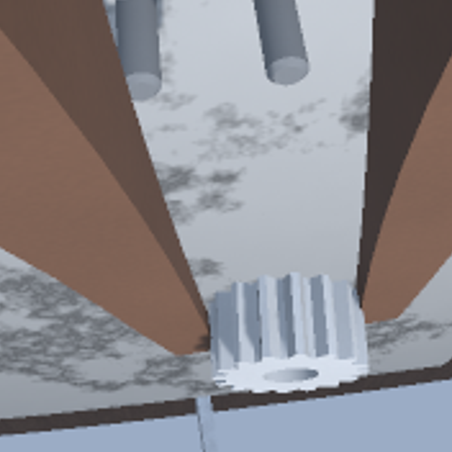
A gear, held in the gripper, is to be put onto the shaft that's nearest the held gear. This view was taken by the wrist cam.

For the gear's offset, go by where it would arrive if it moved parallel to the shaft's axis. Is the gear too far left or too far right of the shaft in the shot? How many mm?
Left, 8 mm
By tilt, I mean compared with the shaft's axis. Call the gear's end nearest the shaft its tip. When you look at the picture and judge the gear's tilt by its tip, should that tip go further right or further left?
The tip should go further left.
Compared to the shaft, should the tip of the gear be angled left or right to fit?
Left.
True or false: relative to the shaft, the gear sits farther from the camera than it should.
False
